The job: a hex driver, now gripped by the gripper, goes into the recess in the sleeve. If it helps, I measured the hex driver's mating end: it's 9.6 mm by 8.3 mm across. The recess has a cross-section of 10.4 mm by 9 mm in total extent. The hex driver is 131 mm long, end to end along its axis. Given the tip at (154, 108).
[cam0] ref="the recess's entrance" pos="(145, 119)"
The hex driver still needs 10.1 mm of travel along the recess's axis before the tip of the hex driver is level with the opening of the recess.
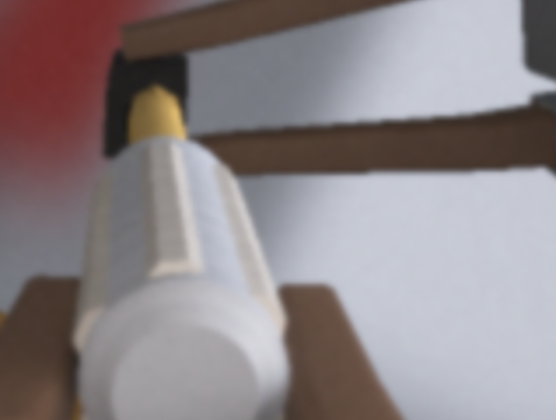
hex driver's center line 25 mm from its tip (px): (157, 135)
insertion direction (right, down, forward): [-0.01, -0.20, 0.98]
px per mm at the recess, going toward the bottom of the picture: 4.6
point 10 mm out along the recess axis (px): (143, 132)
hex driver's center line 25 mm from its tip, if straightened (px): (150, 143)
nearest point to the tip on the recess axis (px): (143, 132)
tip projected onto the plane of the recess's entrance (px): (155, 96)

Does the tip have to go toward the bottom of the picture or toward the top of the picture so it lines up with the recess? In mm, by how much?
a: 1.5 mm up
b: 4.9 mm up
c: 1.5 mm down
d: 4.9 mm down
d

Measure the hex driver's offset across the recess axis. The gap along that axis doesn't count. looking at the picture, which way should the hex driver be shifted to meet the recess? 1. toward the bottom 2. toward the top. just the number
1

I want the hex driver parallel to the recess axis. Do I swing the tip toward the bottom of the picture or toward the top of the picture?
up

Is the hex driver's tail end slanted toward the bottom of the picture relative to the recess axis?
no

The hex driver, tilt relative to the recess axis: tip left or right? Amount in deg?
3° left

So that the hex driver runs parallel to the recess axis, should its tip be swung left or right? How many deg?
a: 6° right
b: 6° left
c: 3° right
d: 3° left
c
